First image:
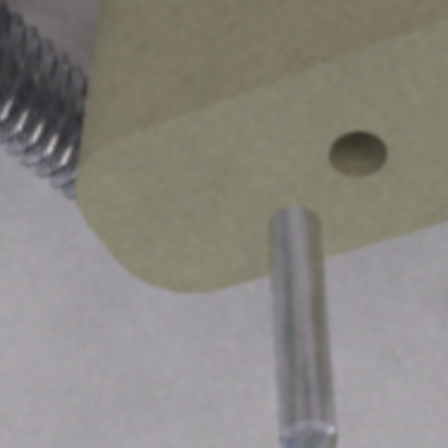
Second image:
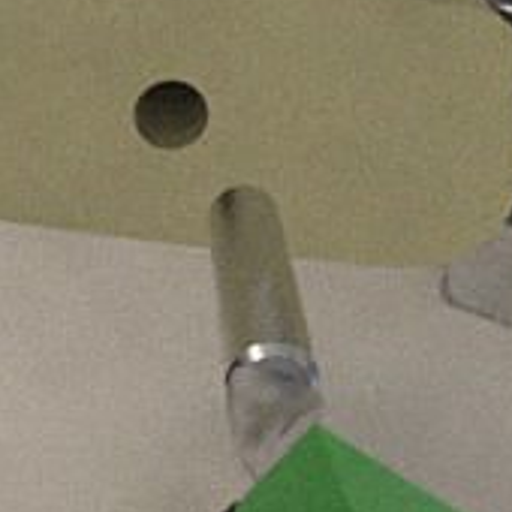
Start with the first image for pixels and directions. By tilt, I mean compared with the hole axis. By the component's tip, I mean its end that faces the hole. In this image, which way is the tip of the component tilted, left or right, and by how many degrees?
Left, 4 degrees
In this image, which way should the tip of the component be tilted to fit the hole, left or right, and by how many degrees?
Right, 4 degrees
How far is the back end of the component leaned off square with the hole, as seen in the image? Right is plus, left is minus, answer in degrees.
4°
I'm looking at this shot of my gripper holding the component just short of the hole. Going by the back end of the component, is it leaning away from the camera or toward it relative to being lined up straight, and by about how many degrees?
Away from the camera, 2°
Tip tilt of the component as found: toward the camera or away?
As found, the tip is tilted 2° toward the camera.
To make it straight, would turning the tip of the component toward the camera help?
No
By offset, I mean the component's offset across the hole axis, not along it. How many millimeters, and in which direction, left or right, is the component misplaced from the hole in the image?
7 mm, left
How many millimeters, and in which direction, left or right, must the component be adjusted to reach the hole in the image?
7 mm, right
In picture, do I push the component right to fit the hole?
Yes
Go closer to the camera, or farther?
Farther.
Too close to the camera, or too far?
Too close.
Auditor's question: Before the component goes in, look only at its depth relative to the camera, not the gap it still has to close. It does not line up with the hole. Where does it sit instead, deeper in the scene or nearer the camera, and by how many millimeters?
Nearer the camera, 1 mm
